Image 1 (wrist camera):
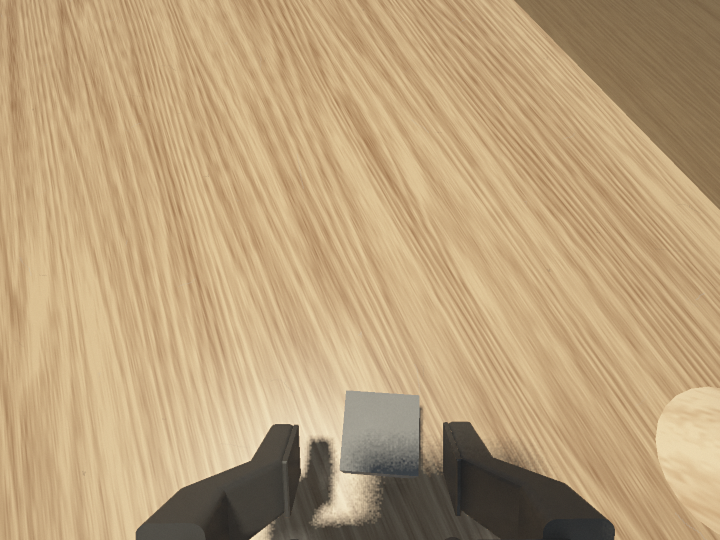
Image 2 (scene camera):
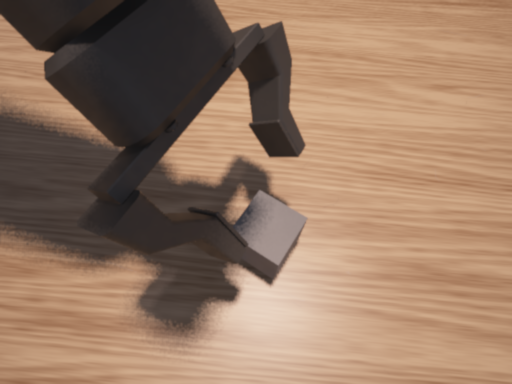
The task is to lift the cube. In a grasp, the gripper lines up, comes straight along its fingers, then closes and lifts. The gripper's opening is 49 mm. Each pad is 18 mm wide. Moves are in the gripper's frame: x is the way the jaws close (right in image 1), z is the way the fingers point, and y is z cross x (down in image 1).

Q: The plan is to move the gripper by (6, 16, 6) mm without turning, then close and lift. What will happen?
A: The fingers miss it, and close on air.

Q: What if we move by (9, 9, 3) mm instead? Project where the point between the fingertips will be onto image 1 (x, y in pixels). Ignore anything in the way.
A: (396, 466)
